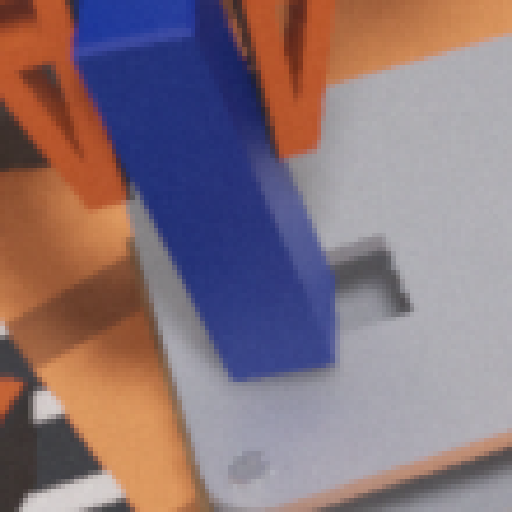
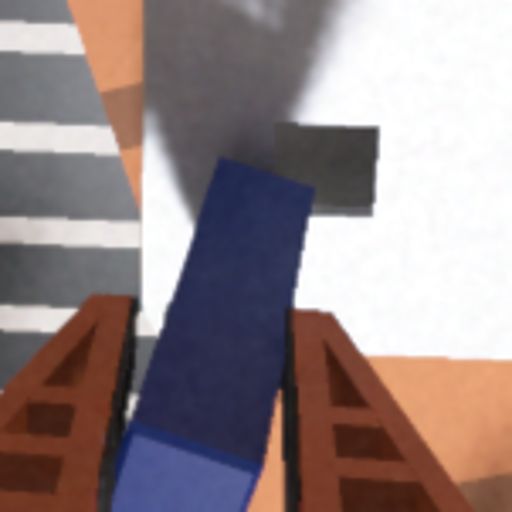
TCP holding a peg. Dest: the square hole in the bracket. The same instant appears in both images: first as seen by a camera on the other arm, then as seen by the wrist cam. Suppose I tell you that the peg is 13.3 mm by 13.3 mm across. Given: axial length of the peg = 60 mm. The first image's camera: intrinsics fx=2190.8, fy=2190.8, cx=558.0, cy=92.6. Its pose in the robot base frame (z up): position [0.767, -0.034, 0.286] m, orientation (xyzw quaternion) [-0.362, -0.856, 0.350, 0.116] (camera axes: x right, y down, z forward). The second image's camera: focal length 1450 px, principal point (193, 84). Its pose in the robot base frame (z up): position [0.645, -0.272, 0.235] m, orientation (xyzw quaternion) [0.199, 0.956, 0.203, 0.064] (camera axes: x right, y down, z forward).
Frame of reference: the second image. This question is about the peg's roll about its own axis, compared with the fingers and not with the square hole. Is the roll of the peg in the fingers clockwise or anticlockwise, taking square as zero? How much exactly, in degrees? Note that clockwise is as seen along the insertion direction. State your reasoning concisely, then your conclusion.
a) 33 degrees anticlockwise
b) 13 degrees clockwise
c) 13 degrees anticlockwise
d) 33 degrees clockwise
Across its tip, its midline runs from (211, 197) to (295, 225)
Square in the fingers, that would run from (209, 206) to (297, 217)
So it's rolled about 13° clockwise
Final answer: b
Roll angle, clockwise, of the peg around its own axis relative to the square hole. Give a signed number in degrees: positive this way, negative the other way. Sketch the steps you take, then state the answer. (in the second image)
Across its tip, its midline runs from (211, 197) to (295, 225)
Matched to the square hole, that would run from (209, 207) to (297, 215)
So it's rolled about 15° clockwise
Final answer: 15
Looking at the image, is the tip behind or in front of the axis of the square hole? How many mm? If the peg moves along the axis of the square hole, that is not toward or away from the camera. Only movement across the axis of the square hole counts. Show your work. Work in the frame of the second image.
The second image: tip at (253, 211), square hole at (325, 171)
The first image: tip at (286, 334), square hole at (347, 287)
Let g be the gap along the axis, d the offset away from the second image's camera, and s the offset to the right in the second image
s ≈ -9.7 mm
In the second image it looks 4.6 mm out along the axis: 0.47 g + 0.88 d + 0.05 s = 4.6
In the first image it looks -4.2 mm out along the axis: 0.63 g - 0.76 d + 0.15 s = -4.2
Solving: g = 1.6 mm, d = 4.9 mm
Final answer: behind, 4.9 mm
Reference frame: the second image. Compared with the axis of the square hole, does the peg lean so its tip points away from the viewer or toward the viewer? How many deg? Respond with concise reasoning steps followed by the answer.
If it were straight, the peg would be seen about 30° from end-on
It's seen about 28° from end-on
Its back end leans 30 - 28 = 2° toward the viewer, so its tip points away from the viewer
Final answer: away, 2 degrees
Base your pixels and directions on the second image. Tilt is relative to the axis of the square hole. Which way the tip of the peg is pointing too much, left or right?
It points too much to the right.
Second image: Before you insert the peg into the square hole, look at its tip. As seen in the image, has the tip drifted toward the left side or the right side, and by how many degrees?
The right side, 7 degrees
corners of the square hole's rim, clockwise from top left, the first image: (281, 264), (383, 233), (414, 311), (308, 344)
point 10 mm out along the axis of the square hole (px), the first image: (337, 238)
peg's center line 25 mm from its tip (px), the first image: (229, 208)
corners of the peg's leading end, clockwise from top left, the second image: (223, 160), (308, 188), (282, 261), (199, 234)
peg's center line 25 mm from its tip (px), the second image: (227, 308)
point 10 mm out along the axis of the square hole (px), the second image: (328, 208)
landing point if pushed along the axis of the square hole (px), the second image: (253, 205)
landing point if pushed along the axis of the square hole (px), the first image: (288, 342)
